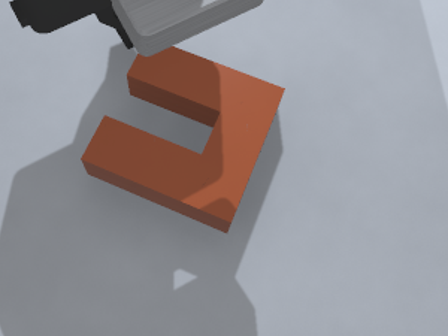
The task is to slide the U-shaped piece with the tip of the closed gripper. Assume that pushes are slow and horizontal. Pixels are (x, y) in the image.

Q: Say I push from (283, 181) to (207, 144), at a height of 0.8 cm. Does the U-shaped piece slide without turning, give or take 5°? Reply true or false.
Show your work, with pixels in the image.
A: In the image, it goes mostly left.
The center of mass is at (192, 134).
The push's line passes through the center of mass.
Pushing left, through the center of mass, slides it with almost no turn.
Answer: true
